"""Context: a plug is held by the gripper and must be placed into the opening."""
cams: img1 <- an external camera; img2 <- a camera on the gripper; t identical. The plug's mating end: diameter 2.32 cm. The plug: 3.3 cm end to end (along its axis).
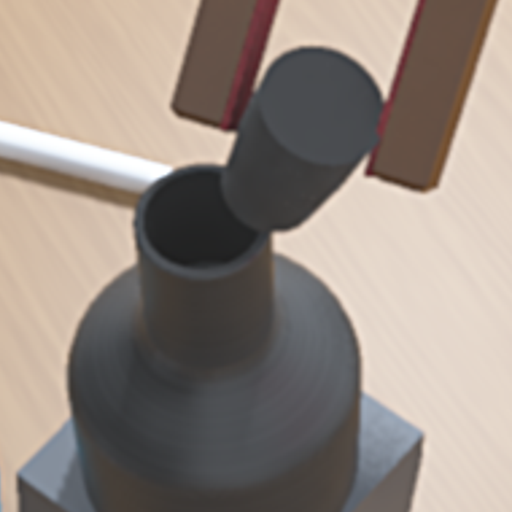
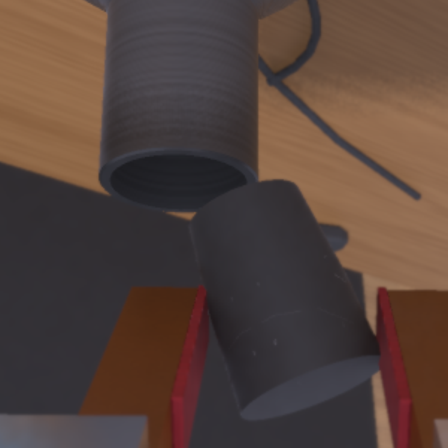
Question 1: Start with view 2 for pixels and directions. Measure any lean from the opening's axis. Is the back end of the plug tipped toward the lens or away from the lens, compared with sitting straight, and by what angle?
Toward the lens, 2°
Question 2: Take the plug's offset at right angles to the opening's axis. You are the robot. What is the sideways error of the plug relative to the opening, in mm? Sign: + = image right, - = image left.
+11.3 mm
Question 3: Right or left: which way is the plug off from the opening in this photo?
It's off to the right.
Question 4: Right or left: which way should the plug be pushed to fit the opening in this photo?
It should be pushed to the left.
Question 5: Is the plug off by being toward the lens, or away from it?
Toward the lens, 7.5 mm.
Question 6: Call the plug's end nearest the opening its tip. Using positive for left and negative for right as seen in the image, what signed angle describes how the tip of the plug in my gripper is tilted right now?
20°
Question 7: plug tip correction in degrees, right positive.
20
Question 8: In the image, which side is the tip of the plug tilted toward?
Left
